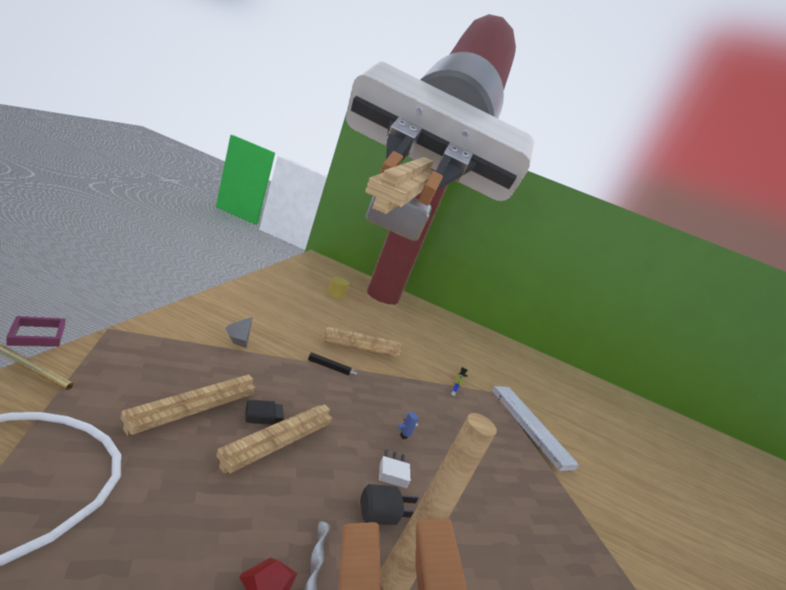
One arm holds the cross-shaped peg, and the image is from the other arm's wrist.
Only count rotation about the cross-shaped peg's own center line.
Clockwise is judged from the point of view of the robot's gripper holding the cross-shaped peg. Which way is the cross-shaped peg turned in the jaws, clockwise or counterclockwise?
clockwise
